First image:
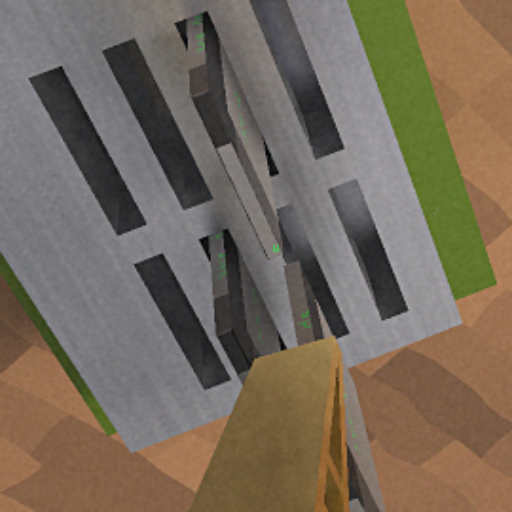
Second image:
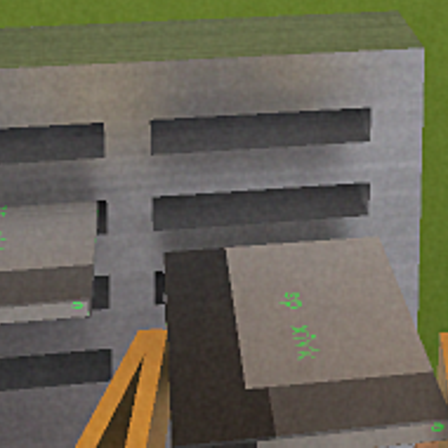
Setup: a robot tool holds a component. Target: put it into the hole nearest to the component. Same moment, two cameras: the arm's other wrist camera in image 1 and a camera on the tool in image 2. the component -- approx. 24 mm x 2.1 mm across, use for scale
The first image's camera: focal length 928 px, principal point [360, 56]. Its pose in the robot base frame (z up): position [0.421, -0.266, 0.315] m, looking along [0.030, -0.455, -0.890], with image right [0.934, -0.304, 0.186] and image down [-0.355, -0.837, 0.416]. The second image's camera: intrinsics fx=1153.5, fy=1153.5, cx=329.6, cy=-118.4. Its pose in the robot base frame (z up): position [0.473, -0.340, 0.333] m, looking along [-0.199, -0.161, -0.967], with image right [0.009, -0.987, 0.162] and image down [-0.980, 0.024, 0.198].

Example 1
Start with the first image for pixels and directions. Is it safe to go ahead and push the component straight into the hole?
Yes. It's lined up and straight, so guide it straight in.
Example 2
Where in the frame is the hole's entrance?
[308, 276]
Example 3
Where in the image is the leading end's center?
[320, 326]
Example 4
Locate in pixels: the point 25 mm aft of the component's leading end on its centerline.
[352, 475]
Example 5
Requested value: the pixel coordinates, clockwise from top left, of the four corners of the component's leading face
[283, 265], [298, 259], [354, 383], [340, 388]
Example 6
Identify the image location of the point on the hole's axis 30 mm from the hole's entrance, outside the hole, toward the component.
[342, 434]
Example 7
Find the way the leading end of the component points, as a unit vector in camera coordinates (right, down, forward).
[-0.18, -0.41, 0.89]
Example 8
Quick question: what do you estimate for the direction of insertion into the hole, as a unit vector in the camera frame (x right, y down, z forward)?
[-0.19, -0.42, 0.89]
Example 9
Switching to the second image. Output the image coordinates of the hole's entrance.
[262, 206]
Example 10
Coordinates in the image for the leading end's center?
[272, 251]
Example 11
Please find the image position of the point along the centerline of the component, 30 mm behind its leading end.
[311, 429]
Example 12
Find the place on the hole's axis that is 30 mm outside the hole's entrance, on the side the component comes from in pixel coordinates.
[295, 353]
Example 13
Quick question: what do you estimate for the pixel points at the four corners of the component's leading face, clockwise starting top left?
[163, 251], [378, 235], [378, 252], [164, 268]
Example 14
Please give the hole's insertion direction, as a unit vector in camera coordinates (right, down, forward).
[-0.16, -0.20, 0.97]
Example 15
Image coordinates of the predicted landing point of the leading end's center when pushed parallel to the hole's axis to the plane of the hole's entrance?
[262, 205]
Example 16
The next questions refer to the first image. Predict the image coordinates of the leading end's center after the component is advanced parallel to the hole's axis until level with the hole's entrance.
[309, 276]
